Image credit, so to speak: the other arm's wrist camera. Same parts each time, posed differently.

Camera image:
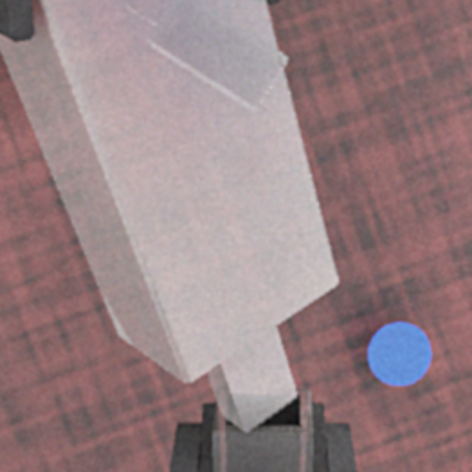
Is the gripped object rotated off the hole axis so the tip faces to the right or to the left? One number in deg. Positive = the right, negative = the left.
+15

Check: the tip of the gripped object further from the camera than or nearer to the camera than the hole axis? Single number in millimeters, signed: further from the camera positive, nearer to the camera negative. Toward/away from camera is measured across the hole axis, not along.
-1.8

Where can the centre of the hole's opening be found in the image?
(263, 409)

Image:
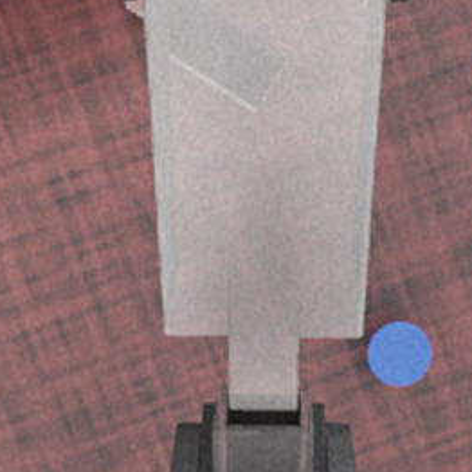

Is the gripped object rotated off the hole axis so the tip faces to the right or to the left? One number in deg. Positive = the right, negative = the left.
0

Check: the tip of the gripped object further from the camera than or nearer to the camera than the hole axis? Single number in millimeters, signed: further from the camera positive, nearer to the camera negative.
0.0

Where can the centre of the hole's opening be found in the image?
(263, 409)

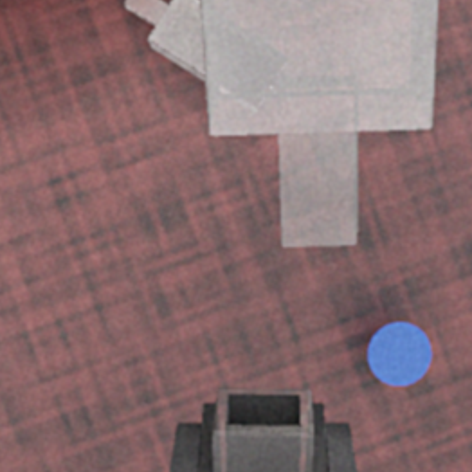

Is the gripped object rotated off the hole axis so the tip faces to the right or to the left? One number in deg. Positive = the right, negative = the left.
+3

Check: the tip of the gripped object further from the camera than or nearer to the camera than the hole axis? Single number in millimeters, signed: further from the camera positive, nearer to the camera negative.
+0.5

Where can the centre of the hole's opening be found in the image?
(263, 409)

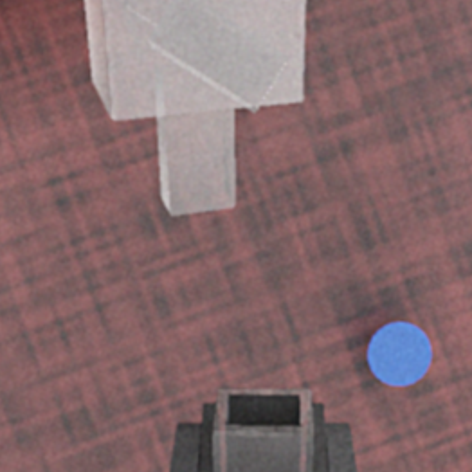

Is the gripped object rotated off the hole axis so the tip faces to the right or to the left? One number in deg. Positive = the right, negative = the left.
0

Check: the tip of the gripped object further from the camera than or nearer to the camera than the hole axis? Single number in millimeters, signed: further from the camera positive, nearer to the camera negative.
+11.4

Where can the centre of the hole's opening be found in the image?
(263, 409)

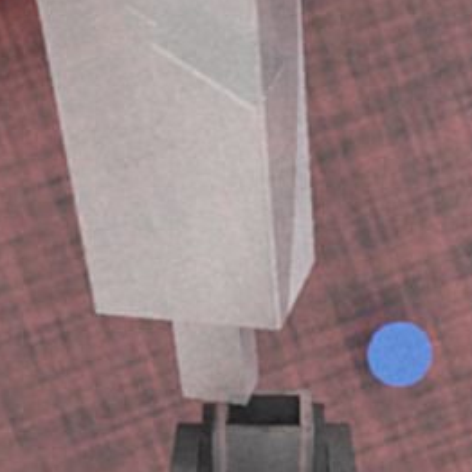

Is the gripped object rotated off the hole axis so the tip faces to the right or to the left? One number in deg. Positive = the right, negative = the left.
+4

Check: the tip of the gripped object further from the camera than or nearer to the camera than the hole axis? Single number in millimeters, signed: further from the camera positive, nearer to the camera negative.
-0.4

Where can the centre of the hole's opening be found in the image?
(263, 409)

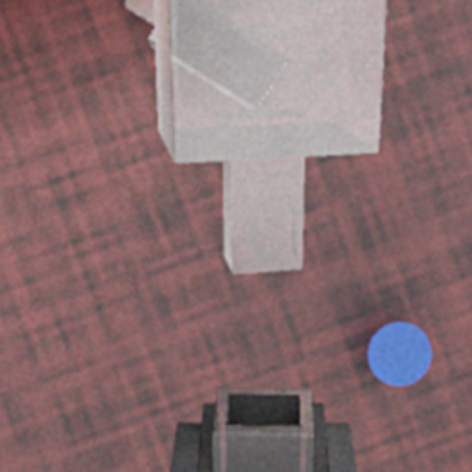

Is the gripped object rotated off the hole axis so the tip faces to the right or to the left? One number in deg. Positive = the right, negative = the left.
0

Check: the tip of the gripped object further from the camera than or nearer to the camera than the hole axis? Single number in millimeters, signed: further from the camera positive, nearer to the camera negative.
+1.7

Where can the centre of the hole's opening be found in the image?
(263, 409)

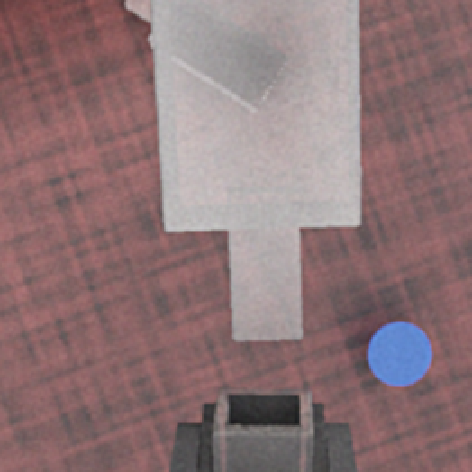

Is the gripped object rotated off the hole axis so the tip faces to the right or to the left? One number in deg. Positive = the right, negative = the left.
+2

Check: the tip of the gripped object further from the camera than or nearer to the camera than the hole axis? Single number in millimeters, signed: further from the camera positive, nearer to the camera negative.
+1.4

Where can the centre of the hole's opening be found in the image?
(263, 409)

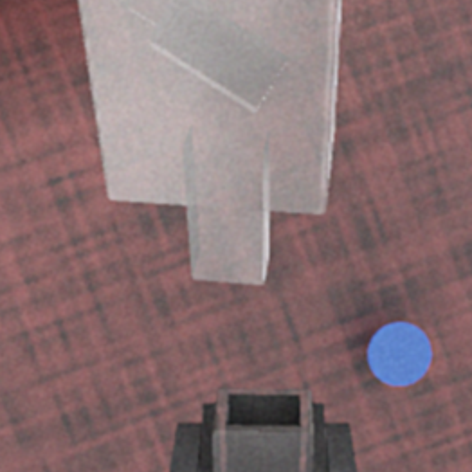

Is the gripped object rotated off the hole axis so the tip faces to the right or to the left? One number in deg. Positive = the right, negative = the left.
+1

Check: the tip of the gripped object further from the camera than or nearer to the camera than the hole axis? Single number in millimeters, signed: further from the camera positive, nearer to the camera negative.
+1.1

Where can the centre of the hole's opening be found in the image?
(263, 409)
